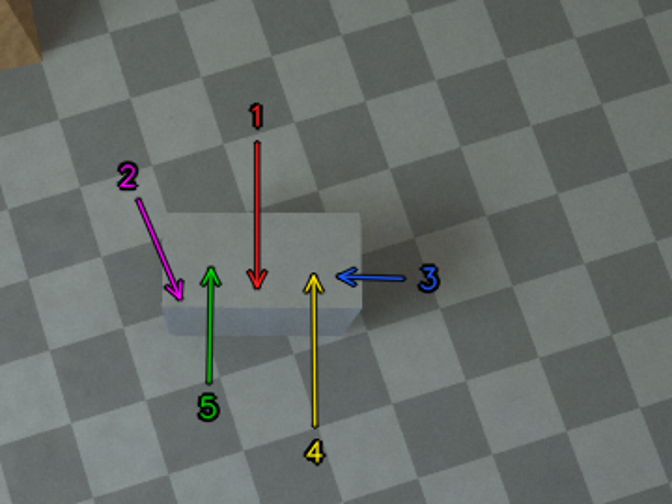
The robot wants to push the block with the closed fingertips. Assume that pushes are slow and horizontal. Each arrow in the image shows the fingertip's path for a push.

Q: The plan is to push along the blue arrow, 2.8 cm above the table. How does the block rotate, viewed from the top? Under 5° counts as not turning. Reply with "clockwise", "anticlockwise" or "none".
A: none
